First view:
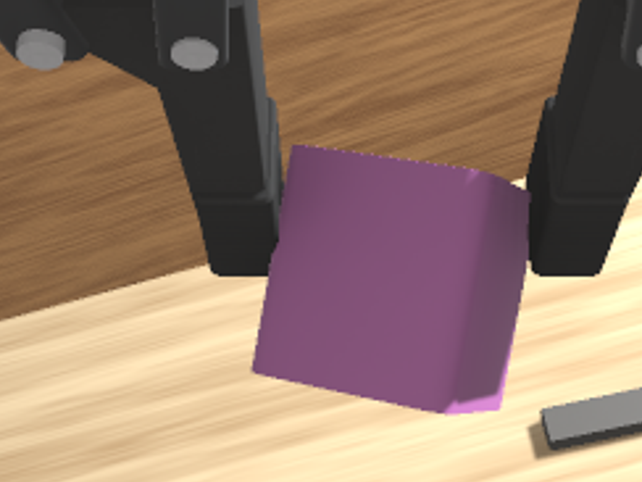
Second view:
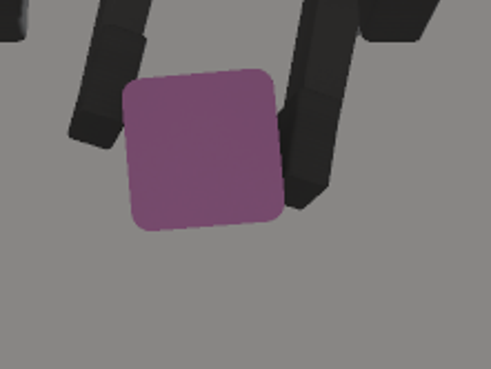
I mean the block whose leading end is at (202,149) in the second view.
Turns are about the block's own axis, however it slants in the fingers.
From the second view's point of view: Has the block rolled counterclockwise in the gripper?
Yes
